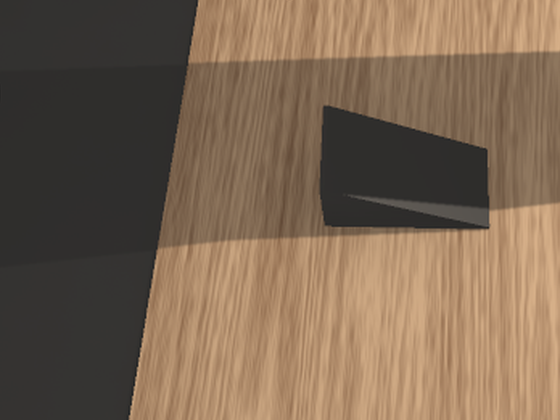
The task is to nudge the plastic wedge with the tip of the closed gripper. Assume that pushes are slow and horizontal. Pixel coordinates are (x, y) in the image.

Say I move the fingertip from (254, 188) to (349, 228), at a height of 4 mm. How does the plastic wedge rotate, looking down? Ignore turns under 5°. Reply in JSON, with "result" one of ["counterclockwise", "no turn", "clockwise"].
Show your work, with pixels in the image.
In the image, it goes mostly right.
The center of mass is at (383, 175). Projected to the push's height, it's at (383, 184).
The push's line passes below the center of mass.
Pushing right, below the center of mass, turns it counterclockwise.
Answer: {"result": "counterclockwise"}
